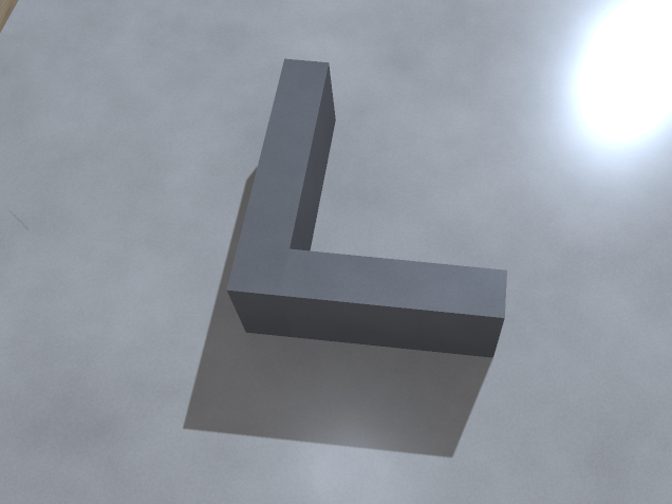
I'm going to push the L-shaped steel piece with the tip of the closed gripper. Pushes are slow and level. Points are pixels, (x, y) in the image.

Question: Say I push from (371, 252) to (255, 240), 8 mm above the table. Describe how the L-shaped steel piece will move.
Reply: It slides along with almost no turn.

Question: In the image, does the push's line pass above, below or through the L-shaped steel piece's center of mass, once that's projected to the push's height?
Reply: Through it

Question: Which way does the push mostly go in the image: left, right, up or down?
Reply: left
